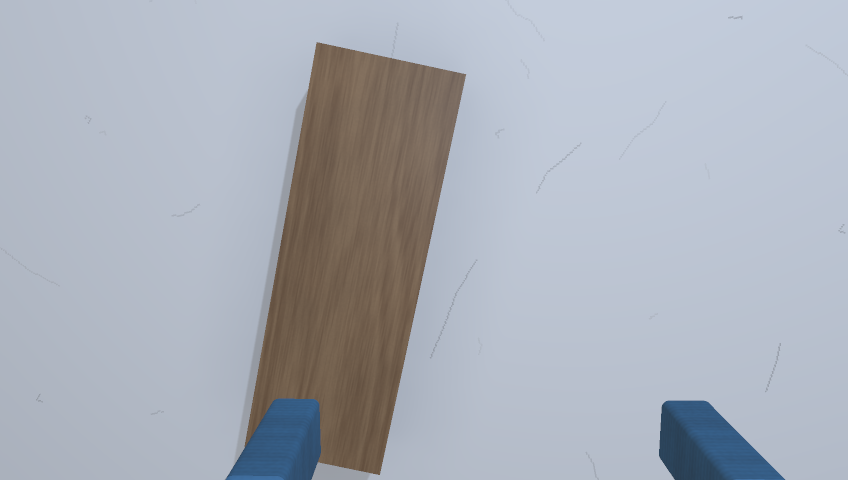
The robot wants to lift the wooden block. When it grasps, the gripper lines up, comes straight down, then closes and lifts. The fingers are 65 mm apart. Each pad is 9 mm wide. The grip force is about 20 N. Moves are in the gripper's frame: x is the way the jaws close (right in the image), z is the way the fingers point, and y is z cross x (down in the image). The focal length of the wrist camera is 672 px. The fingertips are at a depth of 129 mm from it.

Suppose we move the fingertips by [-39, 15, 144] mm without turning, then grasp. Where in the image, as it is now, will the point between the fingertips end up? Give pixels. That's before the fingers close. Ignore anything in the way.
[366, 307]

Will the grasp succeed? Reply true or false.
false

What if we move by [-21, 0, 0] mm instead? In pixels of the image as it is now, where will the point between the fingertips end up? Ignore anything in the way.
[382, 428]

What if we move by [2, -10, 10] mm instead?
[494, 363]

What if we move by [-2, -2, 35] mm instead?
[469, 359]
